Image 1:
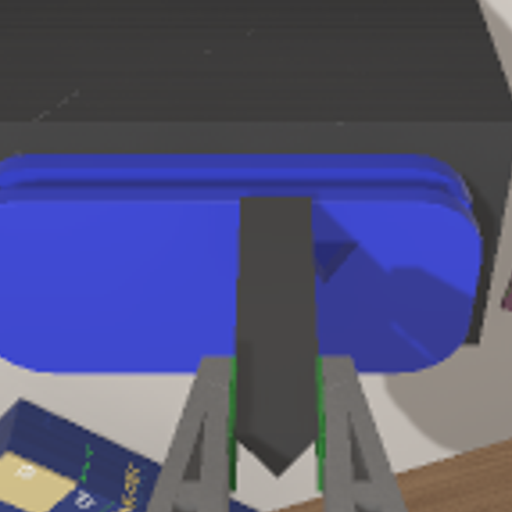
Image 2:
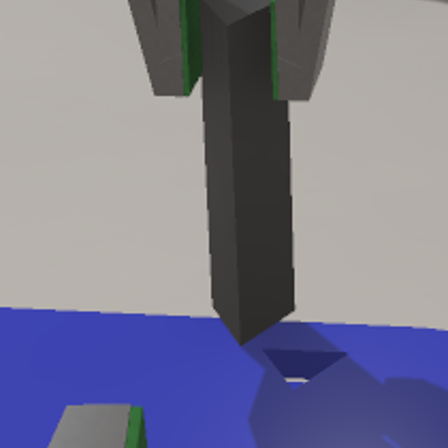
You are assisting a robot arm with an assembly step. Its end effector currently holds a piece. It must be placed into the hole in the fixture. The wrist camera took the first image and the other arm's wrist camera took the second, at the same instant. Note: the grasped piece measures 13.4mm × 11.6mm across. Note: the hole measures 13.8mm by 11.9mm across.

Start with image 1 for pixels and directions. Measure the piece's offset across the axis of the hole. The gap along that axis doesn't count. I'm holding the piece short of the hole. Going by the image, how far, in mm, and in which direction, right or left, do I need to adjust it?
9.6 mm, right

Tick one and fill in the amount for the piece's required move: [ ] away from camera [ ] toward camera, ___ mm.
Away from camera, 12.0 mm

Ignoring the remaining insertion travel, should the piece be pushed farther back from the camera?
Yes.

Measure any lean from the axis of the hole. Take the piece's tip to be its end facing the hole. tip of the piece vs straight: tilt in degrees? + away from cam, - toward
-2.3°

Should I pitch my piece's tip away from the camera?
Yes.
